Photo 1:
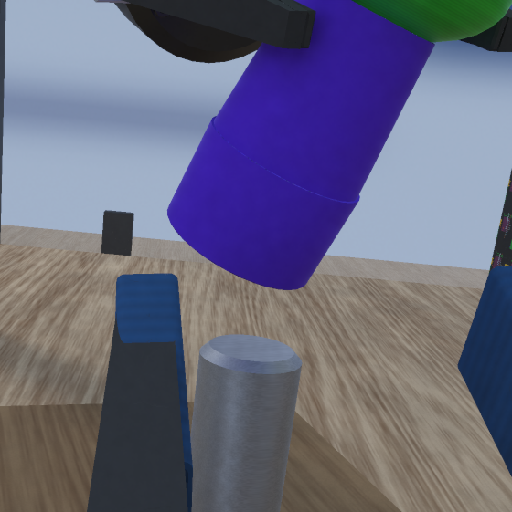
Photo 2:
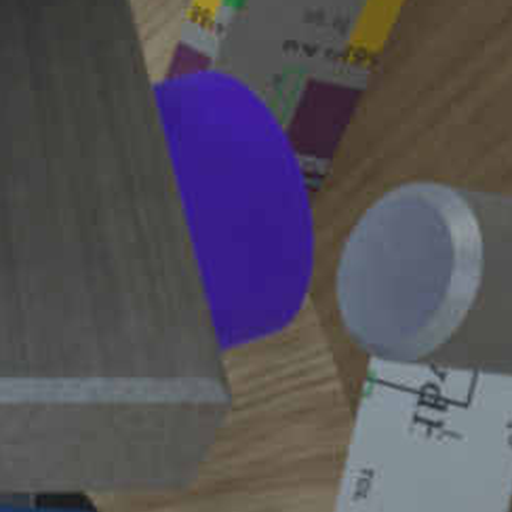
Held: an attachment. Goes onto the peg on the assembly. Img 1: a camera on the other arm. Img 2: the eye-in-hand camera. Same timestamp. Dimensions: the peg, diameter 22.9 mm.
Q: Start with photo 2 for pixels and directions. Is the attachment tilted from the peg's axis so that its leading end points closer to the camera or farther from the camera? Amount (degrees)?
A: 2° closer
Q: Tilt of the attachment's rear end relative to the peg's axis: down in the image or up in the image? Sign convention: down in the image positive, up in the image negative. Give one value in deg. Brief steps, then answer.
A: Leading end at (226, 206)
10 mm back along its center line: (153, 229)
If it were straight, that would be at (156, 194)
The difference has a component of 34.6 px down in the image
At about 8.47 px/mm, that's 34.6 / 8.47 = 4.1 mm
Its rear end leans asin(4.1 / 10) = 24° that way, so its leading end points up in the image
Answer: 24
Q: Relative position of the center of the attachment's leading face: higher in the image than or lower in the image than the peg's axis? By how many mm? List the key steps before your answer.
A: Leading end at (226, 206), peg at (391, 270)
Gap along the axis ≈ 23.1 mm
Pushed straight on, it lands at (378, 231)
Its miss has a component of 36.8 px up in the image
Scale that way ≈ 8.02 px/mm
Offset = 36.8 / 8.02 = 4.6 mm
Answer: 4.6 mm higher
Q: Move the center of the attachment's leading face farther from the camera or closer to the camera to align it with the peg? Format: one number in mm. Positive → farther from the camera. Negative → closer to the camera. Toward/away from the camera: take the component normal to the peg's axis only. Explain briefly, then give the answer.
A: Photo 2: leading end at (226, 206), peg at (391, 270)
Photo 1: leading end at (237, 243), peg at (251, 347)
Let g be the gap along the axis, d the offset away from photo 2's camera, and s the offset downward in photo 2
s ≈ -4.6 mm
In photo 2 it looks 19.5 mm out along the axis: 0.73 g + 0.68 d + 0.01 s = 19.5
In photo 1 it looks 21.4 mm out along the axis: 0.95 g - 0.28 d - 0.1 s = 21.4
Solving: g = 23.2 mm, d = 3.9 mm
Answer: -3.9
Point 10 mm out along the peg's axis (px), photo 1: (257, 304)
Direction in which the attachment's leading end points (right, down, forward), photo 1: [-0.42, 0.78, 0.47]
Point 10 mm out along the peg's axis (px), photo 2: (326, 260)
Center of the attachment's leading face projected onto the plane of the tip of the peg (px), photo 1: (225, 346)
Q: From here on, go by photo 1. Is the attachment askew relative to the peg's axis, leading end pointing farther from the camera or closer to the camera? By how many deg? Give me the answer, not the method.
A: 11° farther
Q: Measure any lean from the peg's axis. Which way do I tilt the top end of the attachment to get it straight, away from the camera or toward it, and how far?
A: Away from the camera, 11 degrees
